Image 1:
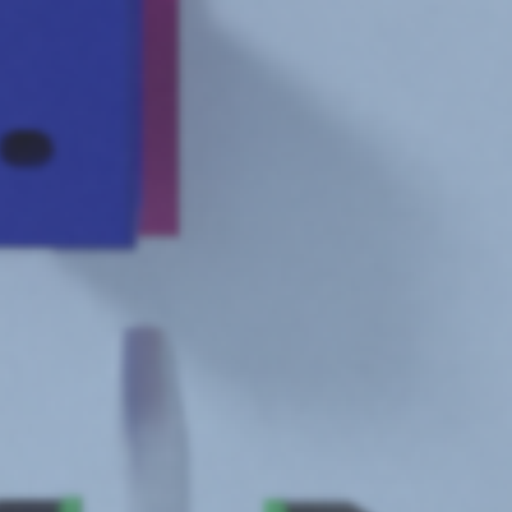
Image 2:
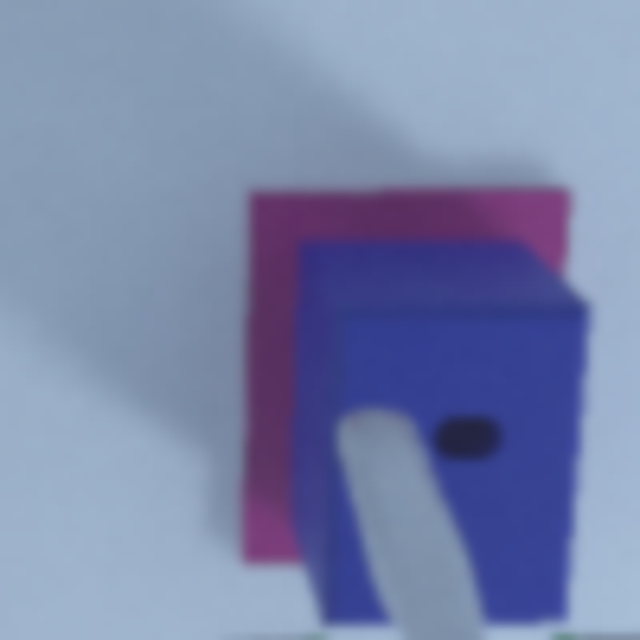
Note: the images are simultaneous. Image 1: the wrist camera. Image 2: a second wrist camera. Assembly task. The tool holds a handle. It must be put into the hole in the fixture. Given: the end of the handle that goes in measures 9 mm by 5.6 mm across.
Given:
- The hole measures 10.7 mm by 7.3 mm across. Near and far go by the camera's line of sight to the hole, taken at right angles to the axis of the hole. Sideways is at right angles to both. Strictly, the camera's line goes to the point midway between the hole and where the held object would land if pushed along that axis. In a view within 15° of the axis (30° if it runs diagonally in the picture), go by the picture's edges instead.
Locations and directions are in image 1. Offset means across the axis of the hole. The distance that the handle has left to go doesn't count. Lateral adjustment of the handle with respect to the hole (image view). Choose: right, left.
Left
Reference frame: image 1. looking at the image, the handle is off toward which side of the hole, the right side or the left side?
the right side
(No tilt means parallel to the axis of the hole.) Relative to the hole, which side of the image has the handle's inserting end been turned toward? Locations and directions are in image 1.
Left
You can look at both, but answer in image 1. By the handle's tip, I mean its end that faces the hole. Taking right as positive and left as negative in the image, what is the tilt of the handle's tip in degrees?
-3°
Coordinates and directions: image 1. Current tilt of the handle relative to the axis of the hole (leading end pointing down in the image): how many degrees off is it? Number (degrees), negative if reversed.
0
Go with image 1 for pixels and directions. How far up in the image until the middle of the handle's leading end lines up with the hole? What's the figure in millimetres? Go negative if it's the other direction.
19.9
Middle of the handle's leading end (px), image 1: [143, 336]
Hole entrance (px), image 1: [26, 148]
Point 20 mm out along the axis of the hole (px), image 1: [12, 169]
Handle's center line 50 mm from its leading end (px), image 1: [155, 482]
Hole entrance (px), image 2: [467, 438]
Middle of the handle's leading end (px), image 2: [372, 424]
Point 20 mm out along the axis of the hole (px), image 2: [499, 487]
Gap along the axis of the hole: 49.5 mm
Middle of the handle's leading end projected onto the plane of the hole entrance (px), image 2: [316, 312]
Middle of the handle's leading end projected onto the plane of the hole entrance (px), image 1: [150, 251]
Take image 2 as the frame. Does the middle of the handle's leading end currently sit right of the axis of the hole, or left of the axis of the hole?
Left
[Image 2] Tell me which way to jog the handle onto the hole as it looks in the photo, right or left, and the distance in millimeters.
Right, 9.9 millimeters
